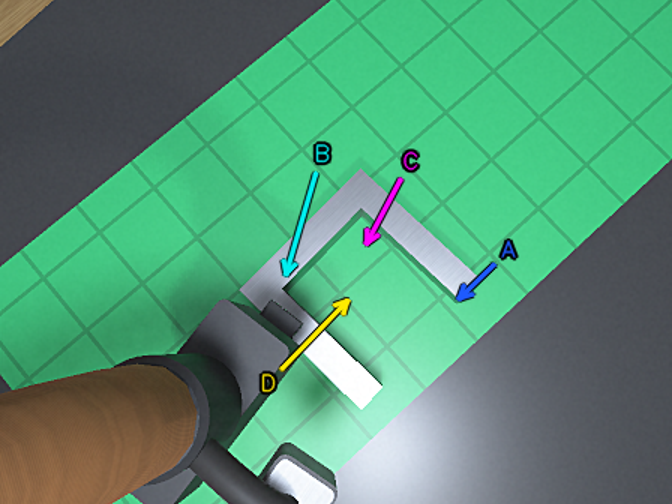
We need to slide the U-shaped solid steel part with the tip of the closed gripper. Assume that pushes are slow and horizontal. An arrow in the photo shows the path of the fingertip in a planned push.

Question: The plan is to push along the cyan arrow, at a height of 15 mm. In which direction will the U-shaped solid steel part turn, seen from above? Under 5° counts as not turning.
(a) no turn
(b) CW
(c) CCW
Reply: c
